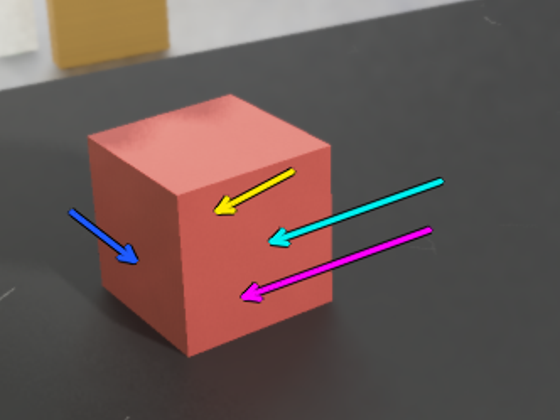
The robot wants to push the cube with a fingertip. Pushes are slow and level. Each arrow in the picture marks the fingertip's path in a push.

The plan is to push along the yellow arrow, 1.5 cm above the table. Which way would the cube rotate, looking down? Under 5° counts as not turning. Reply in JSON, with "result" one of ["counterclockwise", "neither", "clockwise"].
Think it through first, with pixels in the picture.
The push goes from (292, 171) to (218, 210).
In the picture, it goes mostly left.
The center of mass is at (210, 219). Projected to the push's height, it's at (211, 238).
The push's line passes above the center of mass.
Pushing left, above the center of mass, turns it counterclockwise.
Answer: {"result": "counterclockwise"}
